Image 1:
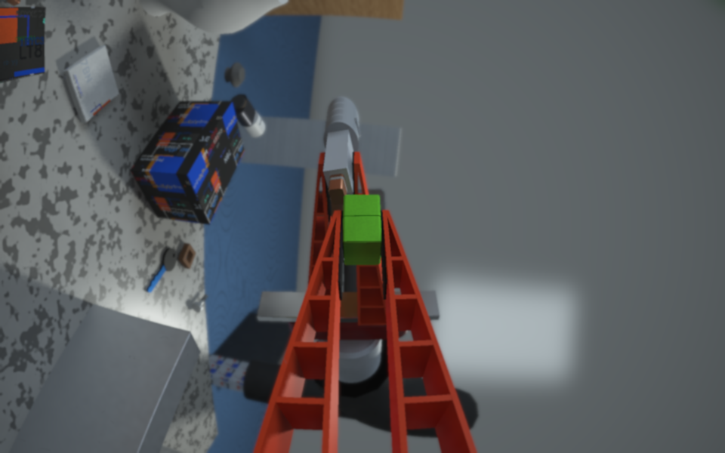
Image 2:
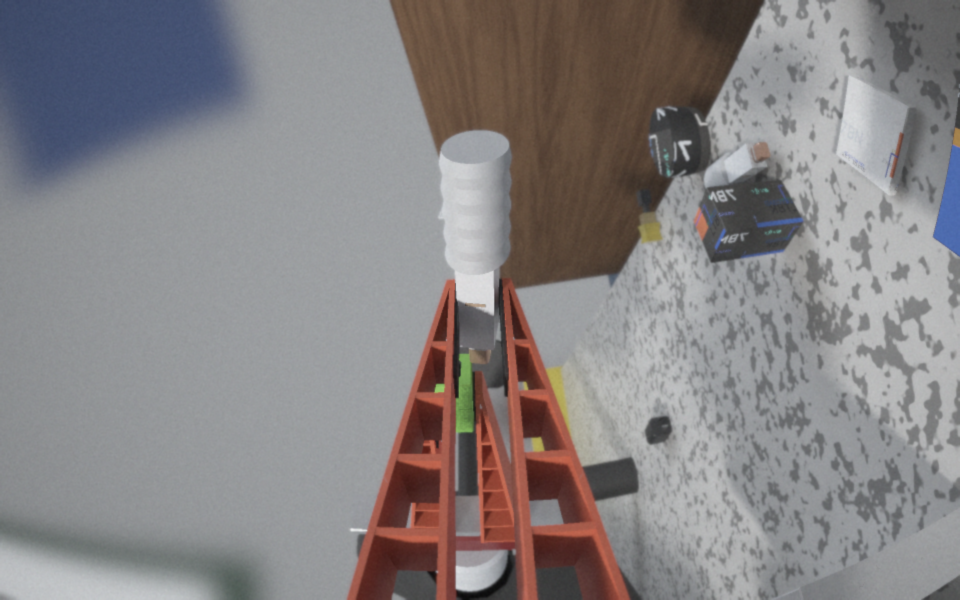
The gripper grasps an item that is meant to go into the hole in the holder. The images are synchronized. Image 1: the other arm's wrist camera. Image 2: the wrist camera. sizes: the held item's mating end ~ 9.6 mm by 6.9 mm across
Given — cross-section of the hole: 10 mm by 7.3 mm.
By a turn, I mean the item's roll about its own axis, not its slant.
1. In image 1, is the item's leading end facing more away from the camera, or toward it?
Toward
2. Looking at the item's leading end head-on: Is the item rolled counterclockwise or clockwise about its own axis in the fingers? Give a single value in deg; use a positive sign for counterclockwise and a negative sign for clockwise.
9
